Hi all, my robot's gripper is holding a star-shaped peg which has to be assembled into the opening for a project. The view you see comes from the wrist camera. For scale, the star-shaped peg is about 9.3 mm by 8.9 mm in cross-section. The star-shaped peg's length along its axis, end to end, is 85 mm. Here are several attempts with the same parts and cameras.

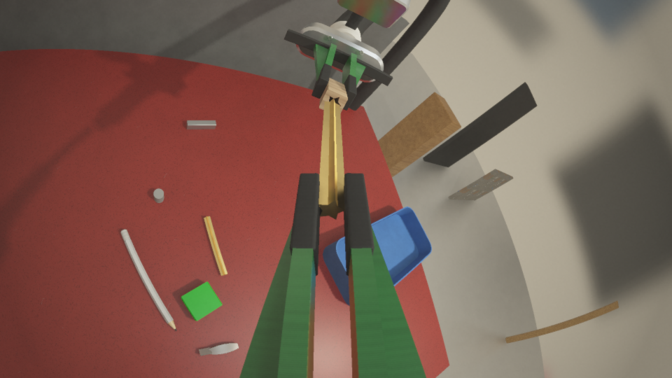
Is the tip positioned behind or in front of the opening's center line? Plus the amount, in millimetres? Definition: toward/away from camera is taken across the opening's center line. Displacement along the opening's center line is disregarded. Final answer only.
in front, 1.2 mm

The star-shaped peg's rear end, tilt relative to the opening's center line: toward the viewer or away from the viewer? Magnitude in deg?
away, 4°

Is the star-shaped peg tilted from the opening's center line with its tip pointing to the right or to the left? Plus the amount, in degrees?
right, 1°

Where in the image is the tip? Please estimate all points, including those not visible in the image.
(331, 105)

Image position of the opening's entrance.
(333, 103)

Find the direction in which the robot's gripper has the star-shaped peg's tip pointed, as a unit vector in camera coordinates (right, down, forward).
[-0.01, -0.66, 0.75]

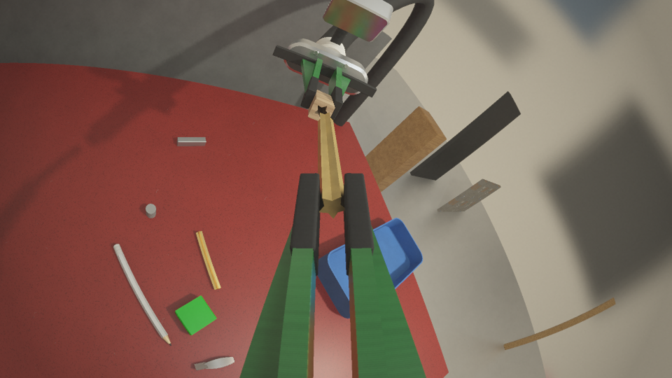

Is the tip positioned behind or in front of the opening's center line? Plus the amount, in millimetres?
behind, 0.3 mm

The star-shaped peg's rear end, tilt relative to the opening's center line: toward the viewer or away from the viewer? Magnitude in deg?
away, 2°

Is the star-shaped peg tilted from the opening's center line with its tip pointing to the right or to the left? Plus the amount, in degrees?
right, 1°

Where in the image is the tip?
(325, 118)

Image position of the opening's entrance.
(321, 111)

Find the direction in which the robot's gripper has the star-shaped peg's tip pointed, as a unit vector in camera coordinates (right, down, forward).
[-0.06, -0.57, 0.82]

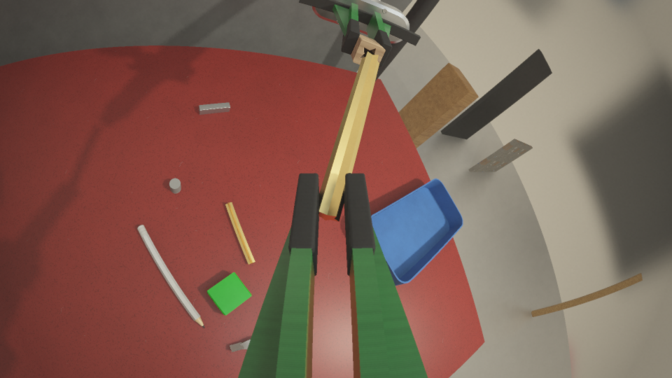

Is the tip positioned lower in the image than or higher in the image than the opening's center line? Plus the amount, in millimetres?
0.0 mm

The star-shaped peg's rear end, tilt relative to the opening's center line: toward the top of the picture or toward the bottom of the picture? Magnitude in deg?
down, 25°

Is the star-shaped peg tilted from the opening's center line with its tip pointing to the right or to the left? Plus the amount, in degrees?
right, 15°

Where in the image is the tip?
(371, 58)

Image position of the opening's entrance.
(369, 55)

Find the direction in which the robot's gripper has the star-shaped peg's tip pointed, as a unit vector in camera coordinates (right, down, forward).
[0.25, -0.89, 0.38]

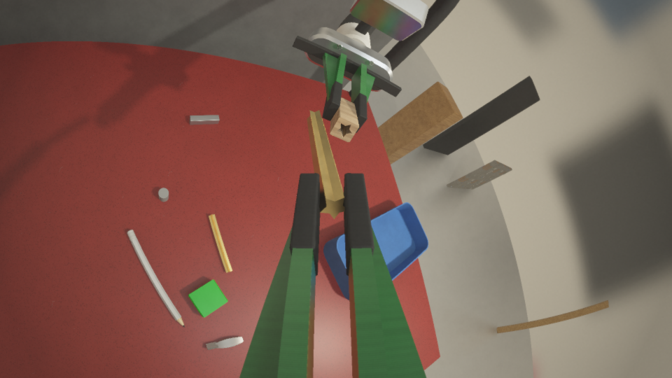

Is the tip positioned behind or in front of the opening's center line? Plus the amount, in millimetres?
in front, 9.9 mm

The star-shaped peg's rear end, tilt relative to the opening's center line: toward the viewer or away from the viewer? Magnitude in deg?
toward, 5°

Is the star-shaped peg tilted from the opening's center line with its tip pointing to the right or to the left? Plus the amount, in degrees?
left, 8°

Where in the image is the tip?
(314, 116)

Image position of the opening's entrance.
(344, 130)

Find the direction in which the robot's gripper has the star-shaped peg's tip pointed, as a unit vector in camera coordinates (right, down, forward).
[-0.15, -0.59, 0.80]

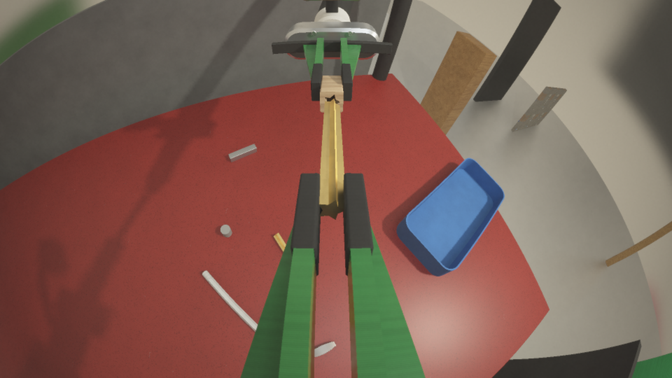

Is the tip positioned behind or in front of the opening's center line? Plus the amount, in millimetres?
0.0 mm

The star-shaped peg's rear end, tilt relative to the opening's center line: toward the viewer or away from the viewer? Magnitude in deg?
0°

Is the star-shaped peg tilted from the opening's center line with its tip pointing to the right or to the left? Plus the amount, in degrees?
0°

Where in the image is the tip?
(331, 105)

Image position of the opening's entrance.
(331, 102)

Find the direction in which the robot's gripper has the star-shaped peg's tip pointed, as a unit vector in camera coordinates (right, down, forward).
[-0.01, -0.66, 0.75]

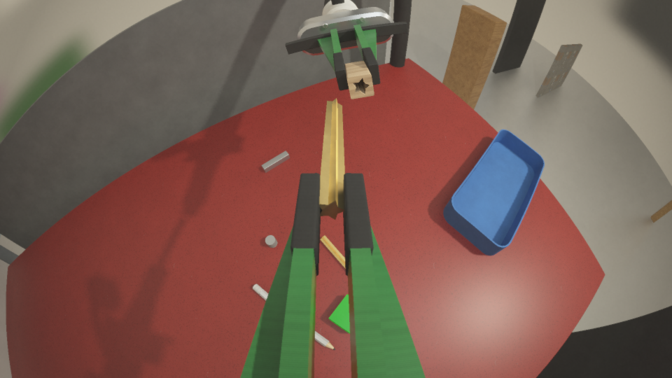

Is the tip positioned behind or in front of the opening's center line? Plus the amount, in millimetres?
behind, 8.9 mm

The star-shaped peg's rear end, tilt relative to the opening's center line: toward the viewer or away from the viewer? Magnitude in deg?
0°

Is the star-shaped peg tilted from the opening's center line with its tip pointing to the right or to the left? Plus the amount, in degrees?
right, 1°

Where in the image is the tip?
(333, 105)

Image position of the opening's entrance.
(360, 86)

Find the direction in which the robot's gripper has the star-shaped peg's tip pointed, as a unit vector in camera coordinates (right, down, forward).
[0.00, -0.66, 0.75]

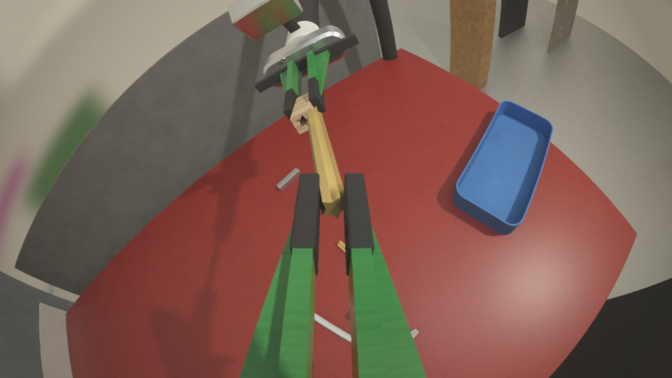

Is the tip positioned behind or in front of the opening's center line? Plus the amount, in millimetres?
in front, 13.2 mm

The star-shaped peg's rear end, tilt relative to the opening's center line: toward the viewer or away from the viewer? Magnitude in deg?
toward, 5°

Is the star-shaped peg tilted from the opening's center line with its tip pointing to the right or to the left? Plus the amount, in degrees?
left, 7°

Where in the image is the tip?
(313, 113)

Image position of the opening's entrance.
(303, 122)

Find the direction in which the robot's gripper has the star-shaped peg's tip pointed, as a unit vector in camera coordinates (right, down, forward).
[-0.15, -0.61, 0.78]

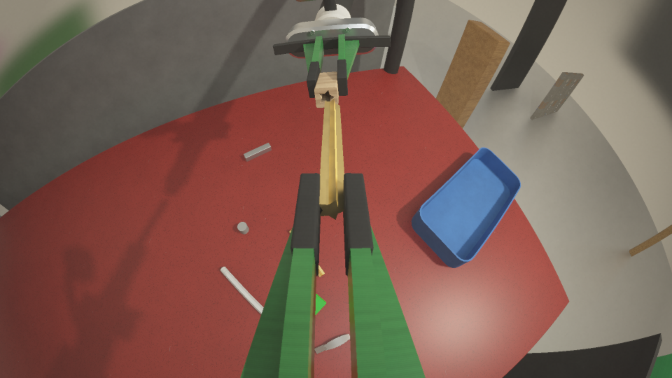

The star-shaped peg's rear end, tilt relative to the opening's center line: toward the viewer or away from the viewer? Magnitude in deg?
toward, 1°

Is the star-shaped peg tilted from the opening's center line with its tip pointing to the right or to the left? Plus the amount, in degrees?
left, 2°

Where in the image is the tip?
(331, 105)

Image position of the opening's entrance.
(326, 97)

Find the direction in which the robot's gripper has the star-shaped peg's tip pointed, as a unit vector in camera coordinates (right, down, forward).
[-0.01, -0.66, 0.75]
